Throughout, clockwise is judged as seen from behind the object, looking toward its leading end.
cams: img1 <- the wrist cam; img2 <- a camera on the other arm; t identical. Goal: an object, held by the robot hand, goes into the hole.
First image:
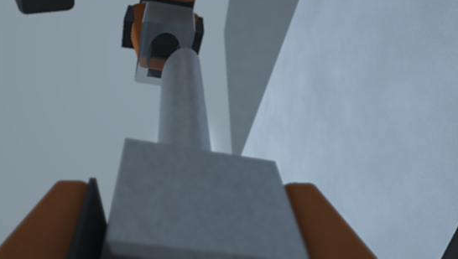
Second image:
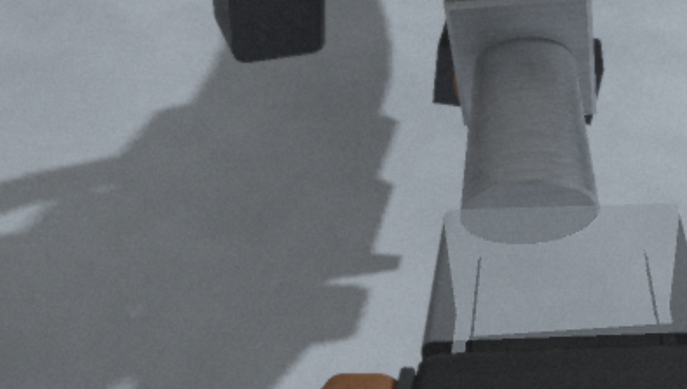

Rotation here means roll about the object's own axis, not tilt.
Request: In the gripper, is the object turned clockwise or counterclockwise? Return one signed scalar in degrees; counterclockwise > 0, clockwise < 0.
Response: -14
